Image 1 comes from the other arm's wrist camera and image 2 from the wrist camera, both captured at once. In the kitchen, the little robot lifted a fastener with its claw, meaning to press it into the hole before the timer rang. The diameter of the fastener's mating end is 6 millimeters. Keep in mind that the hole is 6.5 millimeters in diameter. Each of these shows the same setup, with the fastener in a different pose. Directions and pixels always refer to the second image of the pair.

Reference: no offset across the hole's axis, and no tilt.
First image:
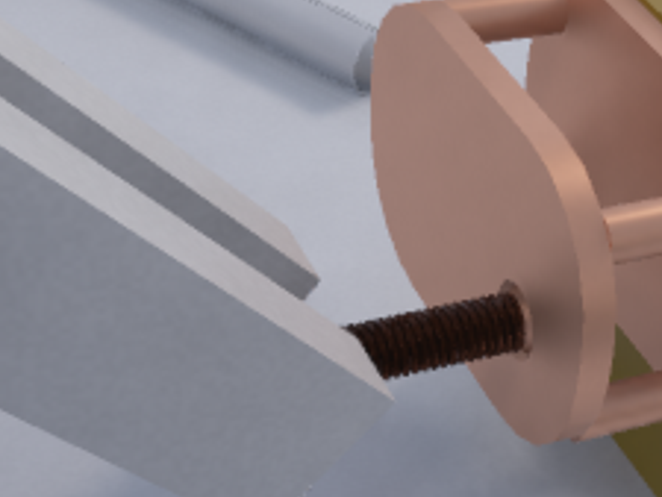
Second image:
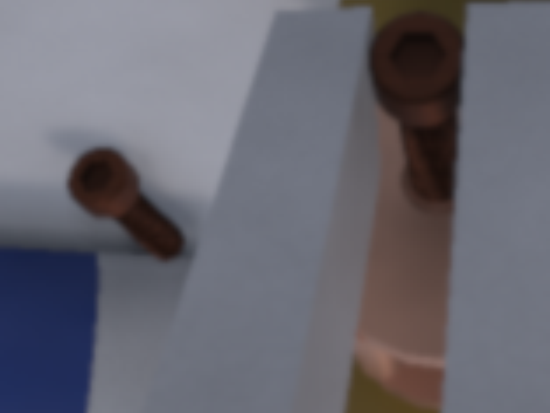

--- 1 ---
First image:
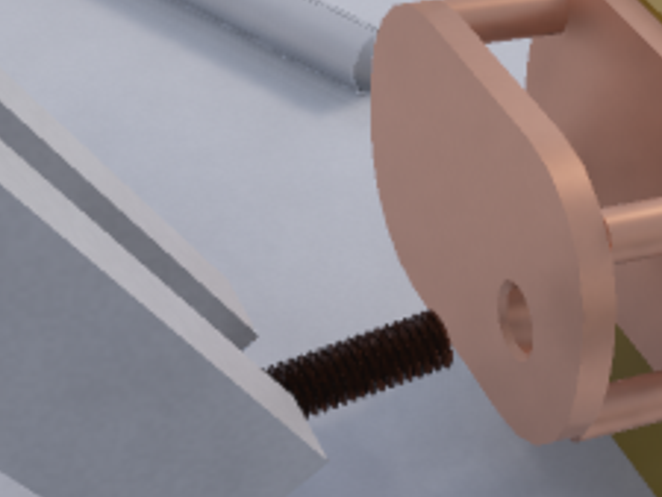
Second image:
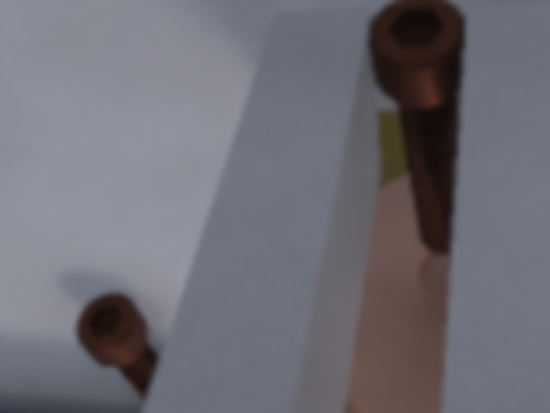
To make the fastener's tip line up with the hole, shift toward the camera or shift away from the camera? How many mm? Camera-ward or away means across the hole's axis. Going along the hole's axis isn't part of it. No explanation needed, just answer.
0.1 mm toward

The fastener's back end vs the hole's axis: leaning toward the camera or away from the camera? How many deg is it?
7.8° away

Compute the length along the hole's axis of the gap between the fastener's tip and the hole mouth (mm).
7.8

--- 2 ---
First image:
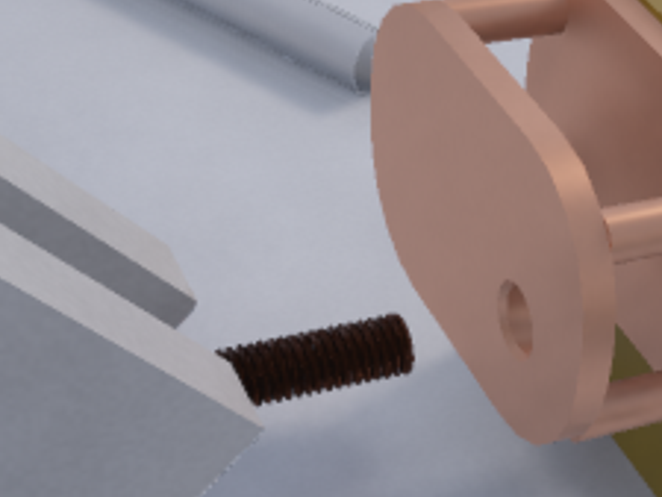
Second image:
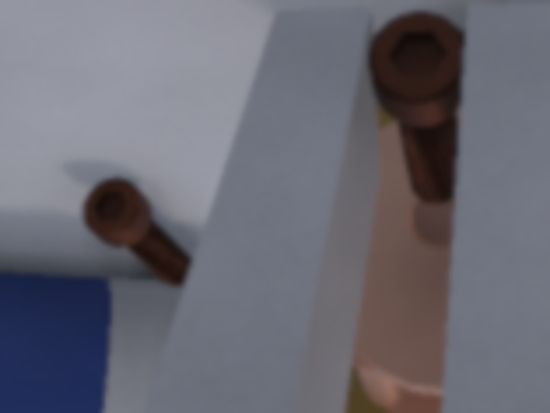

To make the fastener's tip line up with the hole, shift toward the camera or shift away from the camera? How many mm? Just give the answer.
0.1 mm away

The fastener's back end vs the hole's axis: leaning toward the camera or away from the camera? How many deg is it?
0.0°

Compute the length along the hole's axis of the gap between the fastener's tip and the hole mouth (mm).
11.6

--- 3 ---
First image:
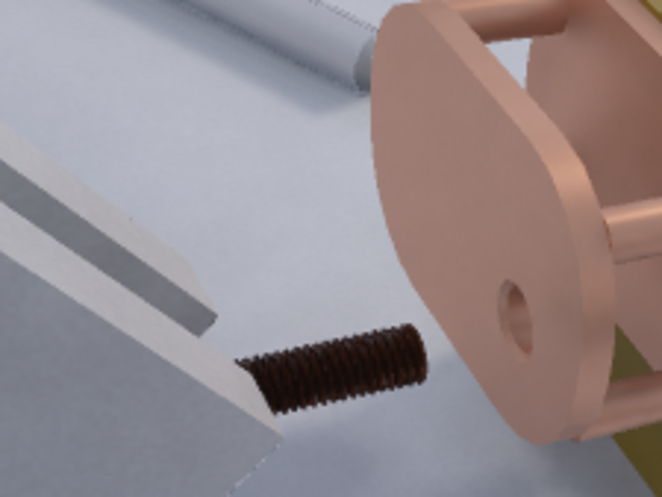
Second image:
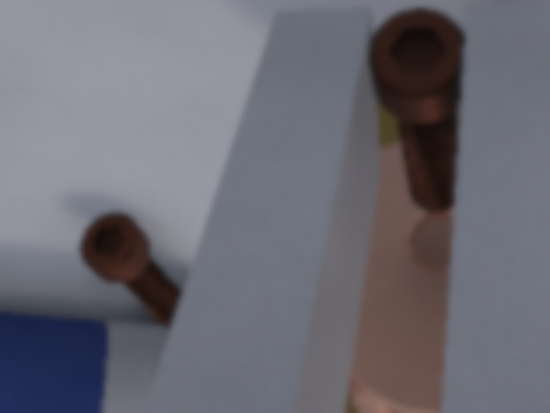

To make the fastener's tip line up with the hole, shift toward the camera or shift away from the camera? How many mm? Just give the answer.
1.5 mm toward

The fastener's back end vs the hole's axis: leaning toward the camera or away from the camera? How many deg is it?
0.0°

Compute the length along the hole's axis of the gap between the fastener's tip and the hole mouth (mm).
10.1

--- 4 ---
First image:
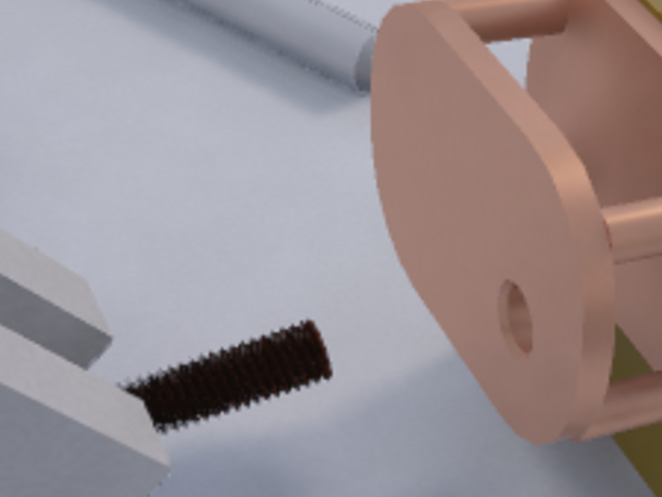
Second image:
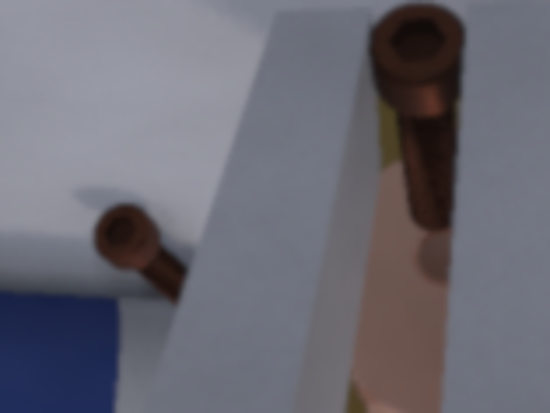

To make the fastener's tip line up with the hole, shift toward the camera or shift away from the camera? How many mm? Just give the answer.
1.5 mm away

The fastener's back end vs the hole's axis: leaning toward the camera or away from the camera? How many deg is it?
8.5° away

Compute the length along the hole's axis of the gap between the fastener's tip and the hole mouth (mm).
19.7

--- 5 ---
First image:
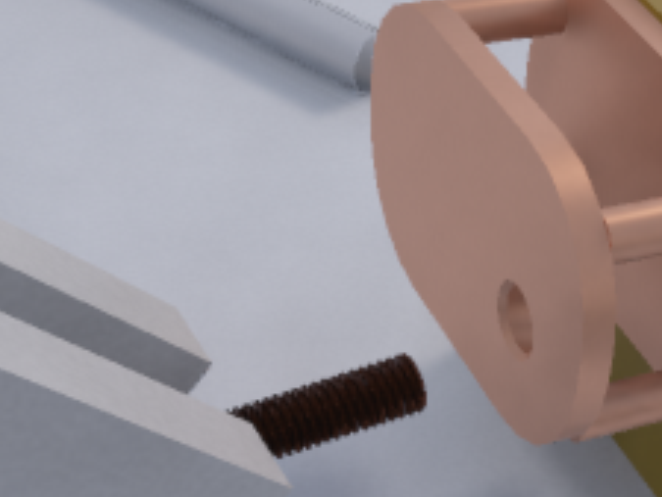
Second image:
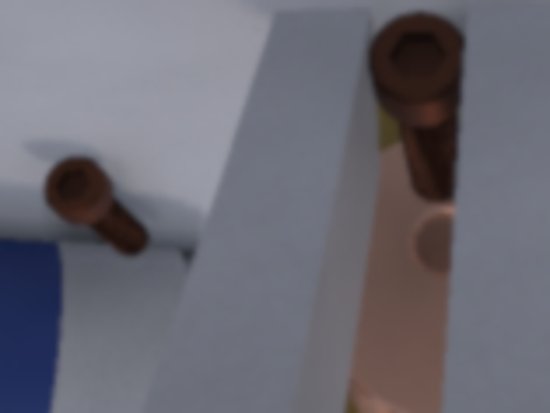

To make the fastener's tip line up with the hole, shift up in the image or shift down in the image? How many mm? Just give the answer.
4.0 mm down

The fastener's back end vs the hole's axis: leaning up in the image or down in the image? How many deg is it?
3.3° up

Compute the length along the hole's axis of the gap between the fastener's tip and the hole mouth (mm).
10.8
